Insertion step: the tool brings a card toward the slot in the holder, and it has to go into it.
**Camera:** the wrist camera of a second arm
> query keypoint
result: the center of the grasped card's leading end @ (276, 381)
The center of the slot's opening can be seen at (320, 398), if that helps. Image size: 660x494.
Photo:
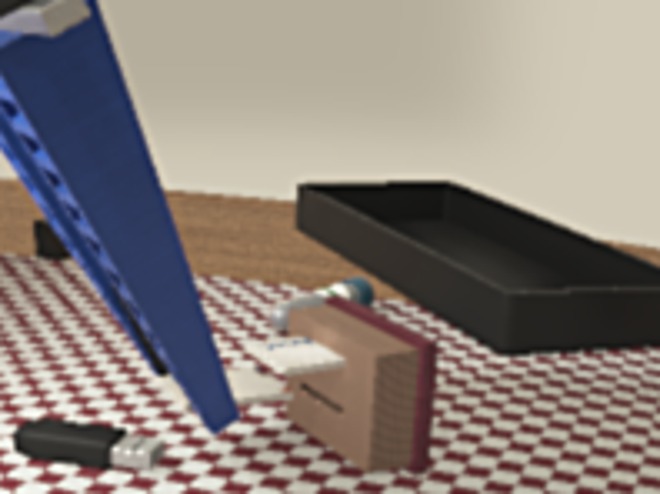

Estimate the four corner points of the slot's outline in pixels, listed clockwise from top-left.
(300, 382), (342, 408), (341, 416), (300, 389)
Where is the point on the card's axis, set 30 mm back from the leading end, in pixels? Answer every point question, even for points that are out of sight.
(177, 393)
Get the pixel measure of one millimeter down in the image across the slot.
3.4
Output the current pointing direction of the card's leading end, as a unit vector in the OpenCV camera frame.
[0.94, -0.14, 0.31]
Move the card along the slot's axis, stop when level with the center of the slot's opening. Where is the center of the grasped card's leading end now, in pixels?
(323, 375)
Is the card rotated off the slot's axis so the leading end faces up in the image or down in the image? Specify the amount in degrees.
down, 2 degrees
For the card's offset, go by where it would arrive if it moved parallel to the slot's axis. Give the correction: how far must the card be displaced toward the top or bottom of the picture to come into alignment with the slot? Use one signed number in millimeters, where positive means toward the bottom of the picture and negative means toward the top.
+7 mm
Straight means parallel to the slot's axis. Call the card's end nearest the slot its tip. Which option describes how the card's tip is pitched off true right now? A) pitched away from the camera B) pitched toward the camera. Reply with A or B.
B
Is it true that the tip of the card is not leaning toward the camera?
No
